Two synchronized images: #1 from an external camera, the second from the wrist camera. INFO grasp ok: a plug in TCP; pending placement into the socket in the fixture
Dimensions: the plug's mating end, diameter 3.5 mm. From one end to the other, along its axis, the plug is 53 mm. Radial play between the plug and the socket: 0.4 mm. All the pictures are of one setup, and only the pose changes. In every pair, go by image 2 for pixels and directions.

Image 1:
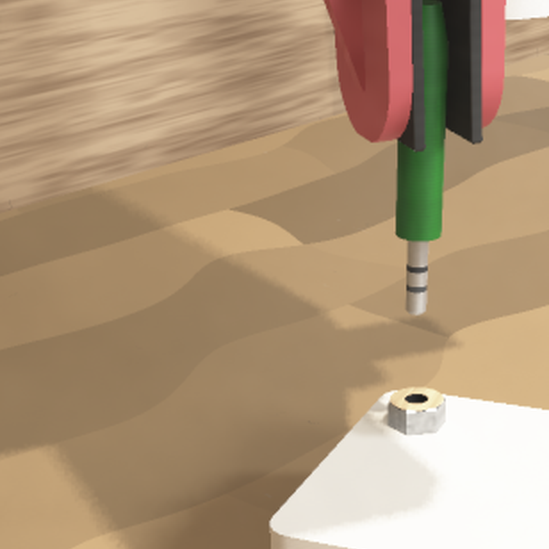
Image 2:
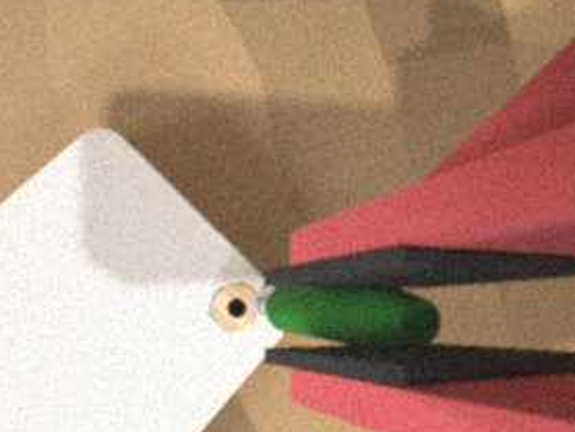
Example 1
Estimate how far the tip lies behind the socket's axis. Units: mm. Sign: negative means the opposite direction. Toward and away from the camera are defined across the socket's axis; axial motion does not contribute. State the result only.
-0.9
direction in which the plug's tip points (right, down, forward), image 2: [-0.49, -0.02, 0.87]
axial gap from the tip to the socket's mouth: 16.6 mm

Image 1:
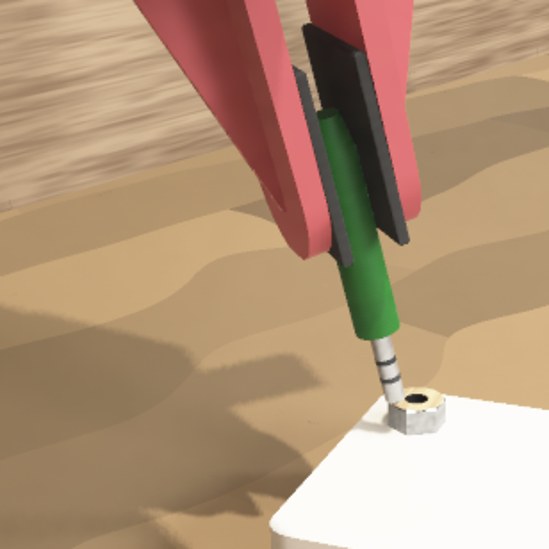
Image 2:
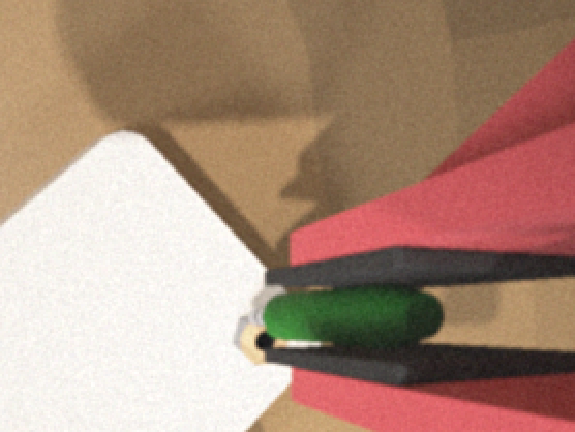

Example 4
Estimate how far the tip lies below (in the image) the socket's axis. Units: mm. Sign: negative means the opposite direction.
-5.4
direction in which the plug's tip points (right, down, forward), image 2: [-0.50, 0.03, 0.86]
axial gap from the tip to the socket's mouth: 2.0 mm

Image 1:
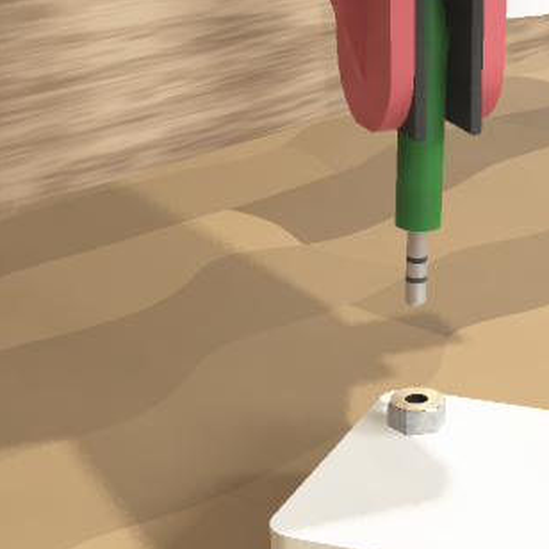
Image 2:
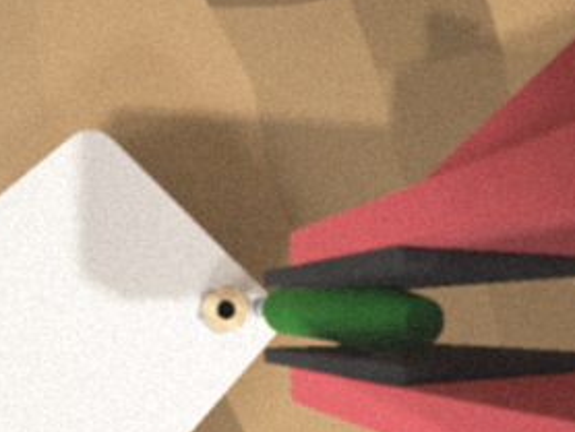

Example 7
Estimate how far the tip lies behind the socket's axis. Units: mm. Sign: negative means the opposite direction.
+0.1
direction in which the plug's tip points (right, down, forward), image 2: [-0.51, -0.02, 0.86]
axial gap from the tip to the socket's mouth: 17.8 mm

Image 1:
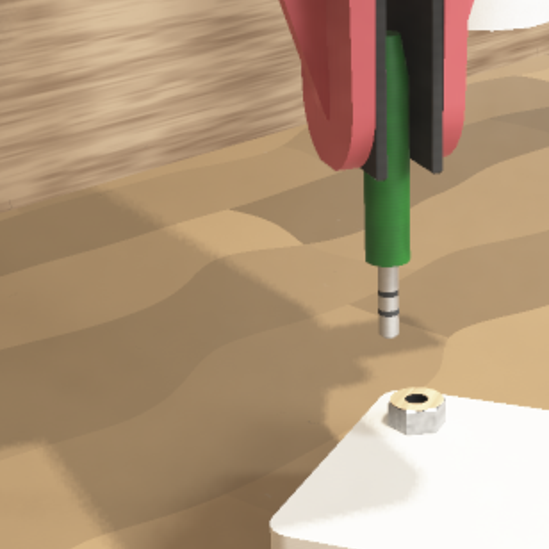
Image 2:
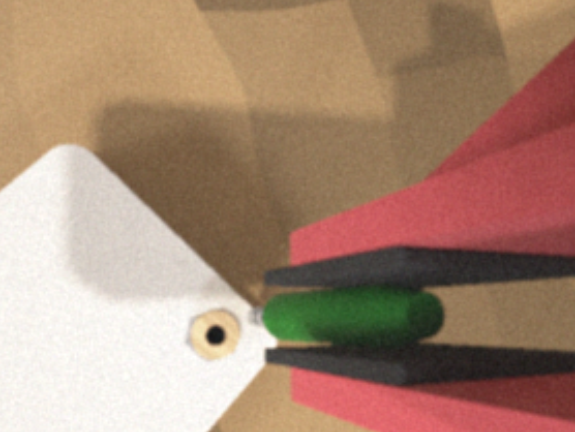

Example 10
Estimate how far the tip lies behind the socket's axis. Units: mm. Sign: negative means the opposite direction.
+3.9
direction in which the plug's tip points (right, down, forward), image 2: [-0.51, 0.03, 0.86]
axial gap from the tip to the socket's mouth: 10.9 mm
